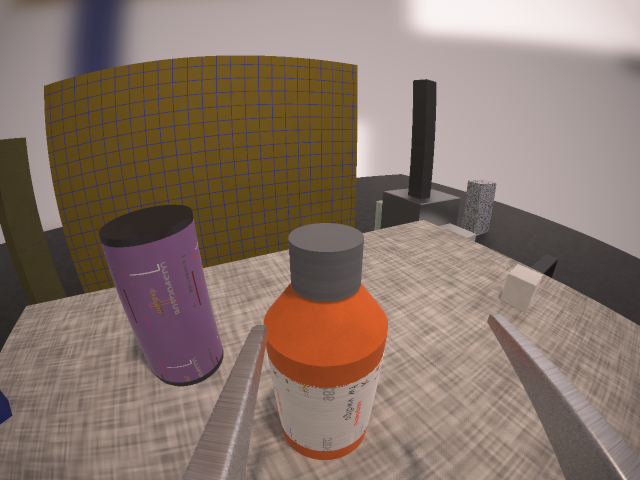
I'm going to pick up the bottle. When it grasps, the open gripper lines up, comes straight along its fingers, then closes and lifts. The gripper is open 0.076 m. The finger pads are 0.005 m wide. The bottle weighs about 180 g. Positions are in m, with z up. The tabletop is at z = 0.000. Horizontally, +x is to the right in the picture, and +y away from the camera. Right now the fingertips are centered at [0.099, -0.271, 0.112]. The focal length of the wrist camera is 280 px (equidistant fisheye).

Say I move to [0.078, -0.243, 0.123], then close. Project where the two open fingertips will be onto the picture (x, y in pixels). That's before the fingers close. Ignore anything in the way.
[225, 258] and [419, 257]

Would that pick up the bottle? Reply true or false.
true

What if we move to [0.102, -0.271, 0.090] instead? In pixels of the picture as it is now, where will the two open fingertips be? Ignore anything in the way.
[282, 373] and [476, 359]

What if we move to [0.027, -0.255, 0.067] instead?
[148, 363] and [292, 379]

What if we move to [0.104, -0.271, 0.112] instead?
[283, 330] and [499, 316]

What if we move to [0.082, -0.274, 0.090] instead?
[229, 377] and [436, 373]

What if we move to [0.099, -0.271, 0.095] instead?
[273, 364] and [474, 351]

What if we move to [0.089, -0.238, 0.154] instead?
[246, 177] and [449, 179]

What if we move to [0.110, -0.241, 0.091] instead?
[308, 321] and [466, 313]

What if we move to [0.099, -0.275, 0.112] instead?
[265, 339] and [493, 326]
